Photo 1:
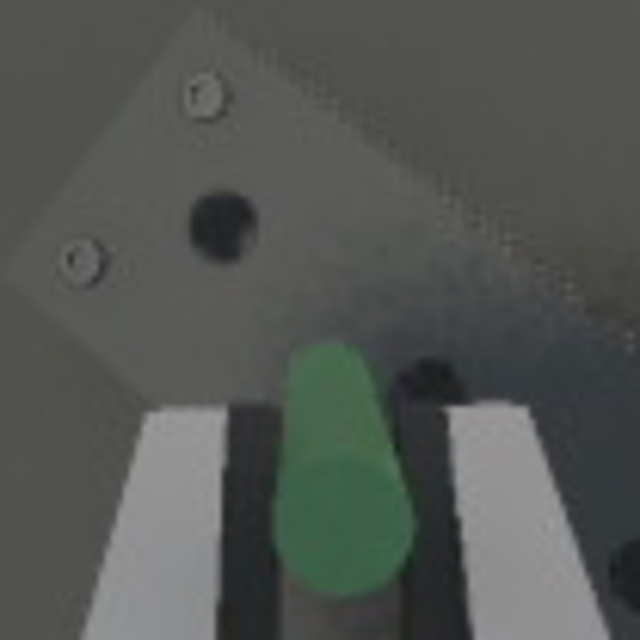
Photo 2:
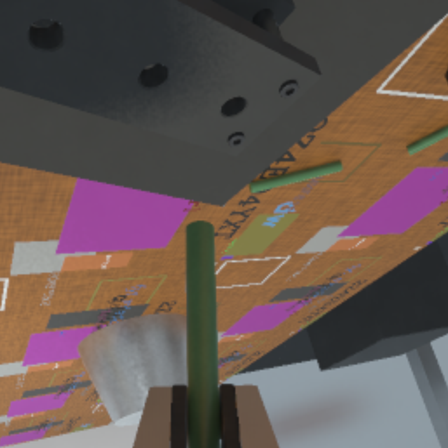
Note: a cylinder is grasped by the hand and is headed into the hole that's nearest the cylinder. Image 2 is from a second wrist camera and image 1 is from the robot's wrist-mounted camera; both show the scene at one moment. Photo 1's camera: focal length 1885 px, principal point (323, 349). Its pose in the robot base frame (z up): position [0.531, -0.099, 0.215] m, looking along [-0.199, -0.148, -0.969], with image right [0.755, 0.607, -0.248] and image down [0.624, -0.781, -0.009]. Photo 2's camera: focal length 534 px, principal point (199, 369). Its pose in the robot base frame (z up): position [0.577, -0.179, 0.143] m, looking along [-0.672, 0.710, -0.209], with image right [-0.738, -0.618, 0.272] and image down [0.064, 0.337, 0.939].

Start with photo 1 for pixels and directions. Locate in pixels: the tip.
(328, 383)
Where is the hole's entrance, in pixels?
(428, 396)
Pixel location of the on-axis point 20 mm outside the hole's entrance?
(372, 401)
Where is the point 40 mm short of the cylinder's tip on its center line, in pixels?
(339, 484)
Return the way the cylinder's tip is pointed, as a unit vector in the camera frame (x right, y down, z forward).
[-0.01, -0.09, 1.00]
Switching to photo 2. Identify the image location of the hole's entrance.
(154, 77)
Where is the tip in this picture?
(199, 228)
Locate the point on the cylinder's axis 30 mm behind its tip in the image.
(203, 384)
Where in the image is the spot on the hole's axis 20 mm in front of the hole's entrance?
(181, 165)
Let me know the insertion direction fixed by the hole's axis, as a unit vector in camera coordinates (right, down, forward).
[-0.27, -0.94, 0.21]
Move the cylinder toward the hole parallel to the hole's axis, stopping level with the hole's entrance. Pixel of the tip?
(154, 82)
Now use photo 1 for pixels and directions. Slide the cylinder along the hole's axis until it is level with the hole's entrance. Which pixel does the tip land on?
(427, 380)
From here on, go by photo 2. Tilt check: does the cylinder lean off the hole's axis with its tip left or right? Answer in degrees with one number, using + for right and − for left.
14
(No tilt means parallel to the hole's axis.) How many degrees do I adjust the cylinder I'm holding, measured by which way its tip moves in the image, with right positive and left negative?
-14°
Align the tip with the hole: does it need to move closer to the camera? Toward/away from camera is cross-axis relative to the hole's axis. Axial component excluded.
yes
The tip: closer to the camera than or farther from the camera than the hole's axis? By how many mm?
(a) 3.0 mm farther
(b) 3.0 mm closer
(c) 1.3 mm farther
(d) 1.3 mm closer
c
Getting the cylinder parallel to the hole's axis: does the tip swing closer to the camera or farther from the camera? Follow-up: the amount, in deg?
closer, 8°
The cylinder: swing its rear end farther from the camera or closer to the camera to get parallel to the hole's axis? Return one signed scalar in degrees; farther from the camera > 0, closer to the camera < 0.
8
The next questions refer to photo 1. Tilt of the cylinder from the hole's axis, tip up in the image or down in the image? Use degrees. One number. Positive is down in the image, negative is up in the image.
-6
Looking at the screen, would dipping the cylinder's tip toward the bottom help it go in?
Yes
